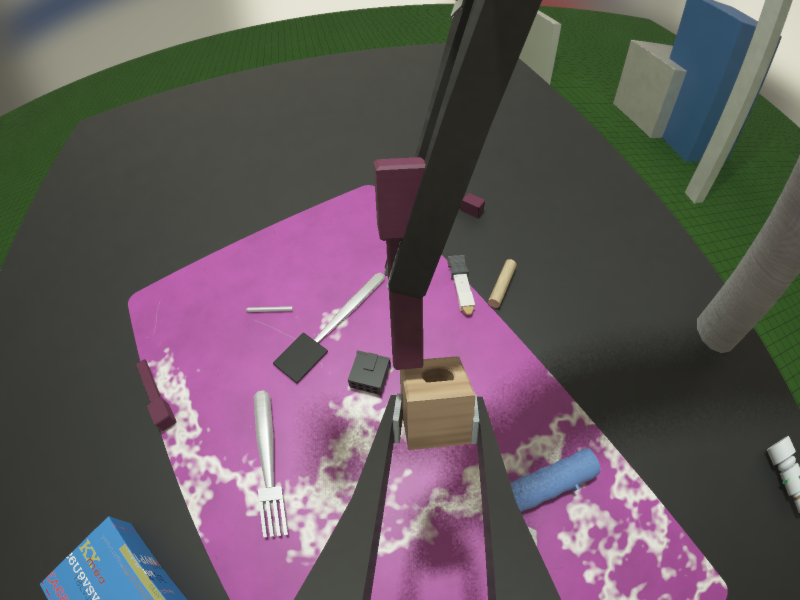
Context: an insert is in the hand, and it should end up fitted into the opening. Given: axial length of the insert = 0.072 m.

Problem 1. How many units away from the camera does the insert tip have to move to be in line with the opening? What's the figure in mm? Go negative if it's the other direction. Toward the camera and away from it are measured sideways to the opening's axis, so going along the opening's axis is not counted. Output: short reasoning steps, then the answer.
Tip at (408, 363), opening at (438, 375)
Gap along the axis ≈ 6.0 mm
Pushed straight in, it lands at (408, 377)
Its miss has a component of 2.1 px nearer to the camera
Scale that way ≈ 1.49 px/mm
Offset = 2.1 / 1.49 = 1.4 mm
Answer: 1.4
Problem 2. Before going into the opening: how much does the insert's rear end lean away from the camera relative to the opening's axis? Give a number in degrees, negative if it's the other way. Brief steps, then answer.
Tip at (408, 363)
50 mm back along its center line: (403, 231)
If it were straight, that would be at (405, 228)
The difference has a component of 2.4 px nearer to the camera
At about 0.8 px/mm, that's 2.4 / 0.8 = 3.0 mm
Its rear end leans asin(3.0 / 50) = 3° that way, so its tip points further from the camera
Answer: -3
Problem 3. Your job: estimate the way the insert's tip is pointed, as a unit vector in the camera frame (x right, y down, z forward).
[0.03, 0.89, 0.45]
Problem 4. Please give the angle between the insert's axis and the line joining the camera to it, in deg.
54 degrees
